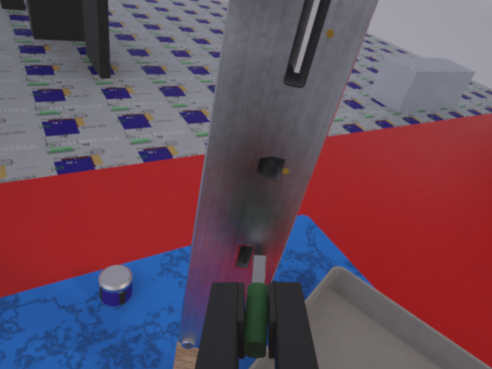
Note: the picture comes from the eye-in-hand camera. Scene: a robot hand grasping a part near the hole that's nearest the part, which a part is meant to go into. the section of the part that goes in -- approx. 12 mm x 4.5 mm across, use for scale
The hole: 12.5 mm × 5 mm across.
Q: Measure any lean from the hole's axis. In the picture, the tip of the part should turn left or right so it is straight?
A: left

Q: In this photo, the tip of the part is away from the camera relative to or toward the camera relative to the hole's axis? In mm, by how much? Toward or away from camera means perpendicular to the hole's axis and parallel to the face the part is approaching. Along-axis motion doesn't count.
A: 0.7 mm away

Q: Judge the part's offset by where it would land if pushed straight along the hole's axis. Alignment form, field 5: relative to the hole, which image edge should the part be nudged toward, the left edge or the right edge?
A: Left edge

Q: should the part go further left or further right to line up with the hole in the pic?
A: further left

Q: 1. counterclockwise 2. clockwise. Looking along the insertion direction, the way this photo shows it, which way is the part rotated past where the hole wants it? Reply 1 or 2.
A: 1

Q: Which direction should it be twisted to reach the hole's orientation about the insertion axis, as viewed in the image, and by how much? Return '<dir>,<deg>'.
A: clockwise,12

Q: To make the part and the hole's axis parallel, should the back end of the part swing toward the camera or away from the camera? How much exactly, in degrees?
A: 10° toward

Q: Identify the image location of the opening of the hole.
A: [244, 257]

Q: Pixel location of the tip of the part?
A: [259, 263]

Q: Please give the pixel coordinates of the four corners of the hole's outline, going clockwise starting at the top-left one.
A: [240, 245], [253, 247], [247, 268], [235, 266]

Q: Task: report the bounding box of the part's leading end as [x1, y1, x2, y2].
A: [253, 254, 265, 271]

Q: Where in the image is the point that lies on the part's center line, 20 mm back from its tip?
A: [256, 314]

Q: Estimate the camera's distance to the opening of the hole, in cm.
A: 13.9 cm

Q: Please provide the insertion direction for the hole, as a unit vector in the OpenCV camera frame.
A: [-0.01, -0.59, 0.80]

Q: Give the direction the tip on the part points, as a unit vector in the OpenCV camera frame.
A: [0.05, -0.72, 0.69]

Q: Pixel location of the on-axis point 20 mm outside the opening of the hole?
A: [243, 301]

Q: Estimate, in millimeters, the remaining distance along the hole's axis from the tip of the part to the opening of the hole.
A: 2.6 mm

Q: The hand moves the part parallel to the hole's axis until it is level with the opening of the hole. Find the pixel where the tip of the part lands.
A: [259, 258]
